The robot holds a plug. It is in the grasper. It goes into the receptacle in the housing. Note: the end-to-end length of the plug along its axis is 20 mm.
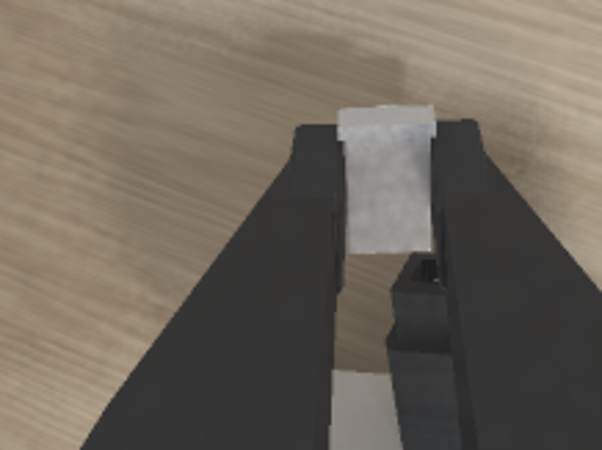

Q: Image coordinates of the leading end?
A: [389, 243]
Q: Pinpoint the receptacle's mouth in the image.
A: [453, 272]
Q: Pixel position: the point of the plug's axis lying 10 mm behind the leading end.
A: [388, 179]
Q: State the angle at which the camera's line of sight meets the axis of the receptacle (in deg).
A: 59
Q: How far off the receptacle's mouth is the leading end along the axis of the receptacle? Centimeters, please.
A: 1.11 cm
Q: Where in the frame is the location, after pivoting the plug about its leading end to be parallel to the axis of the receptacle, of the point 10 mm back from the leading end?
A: [379, 179]
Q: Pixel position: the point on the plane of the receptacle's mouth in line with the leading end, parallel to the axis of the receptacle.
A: [400, 312]
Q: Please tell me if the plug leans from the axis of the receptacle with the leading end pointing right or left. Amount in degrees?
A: 7° left
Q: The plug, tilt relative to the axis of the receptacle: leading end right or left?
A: Left
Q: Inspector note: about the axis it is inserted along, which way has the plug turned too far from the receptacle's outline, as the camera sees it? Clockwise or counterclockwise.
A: counterclockwise
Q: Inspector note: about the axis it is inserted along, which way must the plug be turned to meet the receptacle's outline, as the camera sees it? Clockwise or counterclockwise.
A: clockwise
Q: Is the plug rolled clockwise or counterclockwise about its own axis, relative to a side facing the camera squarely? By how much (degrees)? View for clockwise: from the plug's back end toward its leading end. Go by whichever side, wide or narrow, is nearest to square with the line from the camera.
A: 0°
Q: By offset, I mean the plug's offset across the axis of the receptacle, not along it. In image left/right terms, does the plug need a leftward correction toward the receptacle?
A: No
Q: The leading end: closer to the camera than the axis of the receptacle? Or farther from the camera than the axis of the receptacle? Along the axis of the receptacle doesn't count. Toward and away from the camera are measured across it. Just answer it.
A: Closer
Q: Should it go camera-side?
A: No.
